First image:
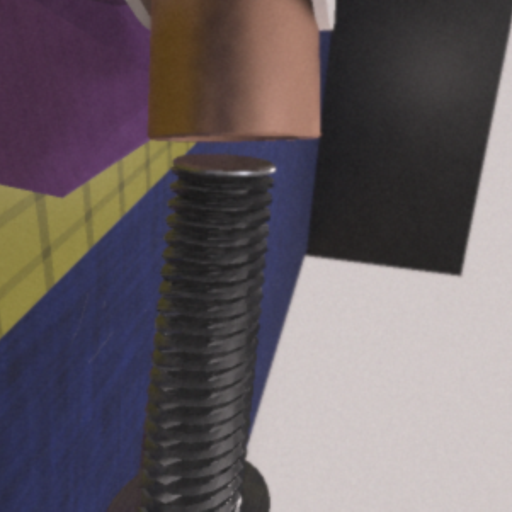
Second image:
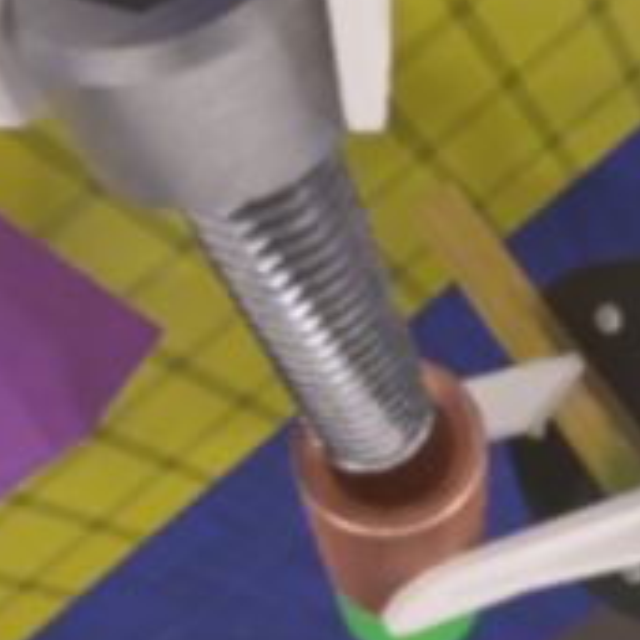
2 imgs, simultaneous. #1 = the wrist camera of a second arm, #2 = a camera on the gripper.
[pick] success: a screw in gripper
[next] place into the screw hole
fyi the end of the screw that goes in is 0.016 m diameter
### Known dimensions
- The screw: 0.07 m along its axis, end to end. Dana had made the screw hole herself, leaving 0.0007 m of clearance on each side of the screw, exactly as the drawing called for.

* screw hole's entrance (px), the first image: (238, 139)
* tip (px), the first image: (225, 160)
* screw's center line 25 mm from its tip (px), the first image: (209, 319)
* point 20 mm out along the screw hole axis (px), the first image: (236, 271)
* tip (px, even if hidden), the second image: (374, 418)
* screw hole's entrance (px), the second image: (388, 439)
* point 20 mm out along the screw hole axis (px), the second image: (377, 364)
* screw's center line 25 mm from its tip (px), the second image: (321, 305)
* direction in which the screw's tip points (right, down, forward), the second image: [0.15, 0.58, 0.80]
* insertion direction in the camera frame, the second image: [0.00, 0.54, 0.84]
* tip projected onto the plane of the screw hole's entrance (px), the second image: (376, 429)
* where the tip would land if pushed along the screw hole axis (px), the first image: (226, 139)
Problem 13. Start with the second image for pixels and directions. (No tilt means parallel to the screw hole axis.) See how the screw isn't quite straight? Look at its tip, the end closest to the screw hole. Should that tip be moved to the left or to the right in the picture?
Left
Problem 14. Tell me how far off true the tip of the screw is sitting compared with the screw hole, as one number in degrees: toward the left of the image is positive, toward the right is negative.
-8°
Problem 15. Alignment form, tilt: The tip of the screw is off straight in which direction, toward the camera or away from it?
The tip is off straight by 5° toward the camera.
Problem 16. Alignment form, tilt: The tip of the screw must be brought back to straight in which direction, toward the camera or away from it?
The tip must be brought back 5° away from the camera.
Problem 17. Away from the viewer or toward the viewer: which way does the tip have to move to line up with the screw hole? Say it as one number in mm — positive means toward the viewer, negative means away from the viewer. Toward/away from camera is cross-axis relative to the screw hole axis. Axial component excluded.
1.7
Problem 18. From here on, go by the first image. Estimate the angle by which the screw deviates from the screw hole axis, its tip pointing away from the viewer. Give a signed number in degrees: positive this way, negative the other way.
-8
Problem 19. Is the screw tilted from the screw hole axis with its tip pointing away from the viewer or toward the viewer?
toward
